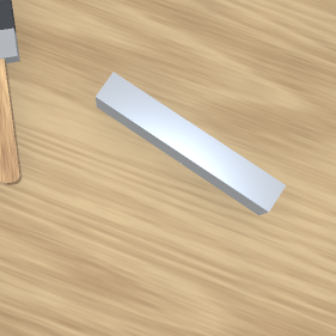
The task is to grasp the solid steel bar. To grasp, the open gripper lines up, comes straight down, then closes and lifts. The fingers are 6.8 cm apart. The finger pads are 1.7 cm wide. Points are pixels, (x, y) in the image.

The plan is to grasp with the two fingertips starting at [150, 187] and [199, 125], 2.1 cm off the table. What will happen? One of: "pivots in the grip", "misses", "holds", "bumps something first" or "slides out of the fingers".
holds
